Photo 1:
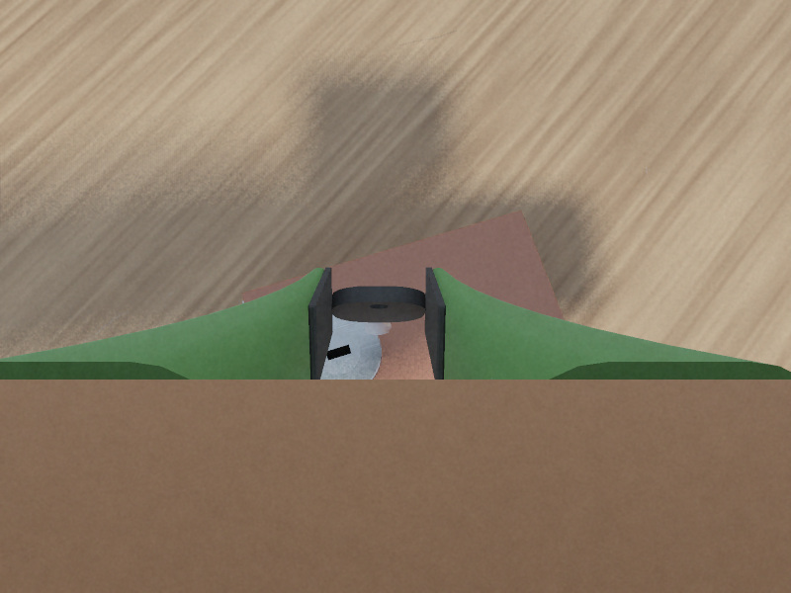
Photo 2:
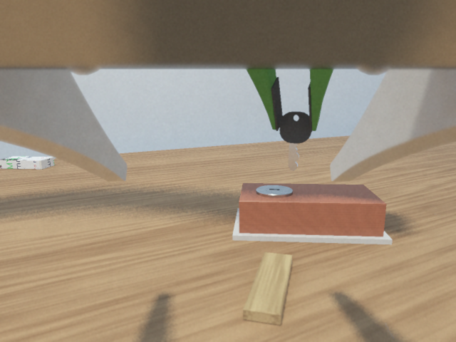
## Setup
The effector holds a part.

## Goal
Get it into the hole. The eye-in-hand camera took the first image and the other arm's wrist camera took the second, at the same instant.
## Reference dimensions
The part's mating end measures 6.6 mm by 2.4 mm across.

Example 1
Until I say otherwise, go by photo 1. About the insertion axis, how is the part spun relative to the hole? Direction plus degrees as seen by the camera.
CW 17°
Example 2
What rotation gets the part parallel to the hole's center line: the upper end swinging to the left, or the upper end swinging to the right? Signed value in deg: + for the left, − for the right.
1
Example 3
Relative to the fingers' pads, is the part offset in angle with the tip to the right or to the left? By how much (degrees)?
left, 1 deg
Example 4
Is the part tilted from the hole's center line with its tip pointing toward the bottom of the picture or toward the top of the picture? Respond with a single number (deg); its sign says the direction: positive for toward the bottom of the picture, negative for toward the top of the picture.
0
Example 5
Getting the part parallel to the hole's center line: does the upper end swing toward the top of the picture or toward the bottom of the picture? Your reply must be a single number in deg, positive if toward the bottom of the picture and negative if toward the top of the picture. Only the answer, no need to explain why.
0
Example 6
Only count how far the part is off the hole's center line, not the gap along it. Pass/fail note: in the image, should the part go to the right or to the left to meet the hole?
To the left
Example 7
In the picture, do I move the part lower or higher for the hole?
Move it lower in the picture.
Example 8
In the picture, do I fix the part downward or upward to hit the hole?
Fix it downward in the picture.
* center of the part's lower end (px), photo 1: (377,330)
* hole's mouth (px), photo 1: (338,352)
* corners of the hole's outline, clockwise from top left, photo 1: (325,351), (348,344), (351,353), (328,360)
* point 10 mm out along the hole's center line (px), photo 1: (335,346)
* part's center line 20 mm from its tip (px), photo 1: (378,313)
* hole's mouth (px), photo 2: (274,189)
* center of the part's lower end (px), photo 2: (293,170)
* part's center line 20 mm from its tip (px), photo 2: (294,140)
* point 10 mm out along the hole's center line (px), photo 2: (274,175)
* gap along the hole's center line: 13.2 mm
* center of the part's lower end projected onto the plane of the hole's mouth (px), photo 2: (292,189)
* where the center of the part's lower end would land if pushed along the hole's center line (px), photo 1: (378,338)
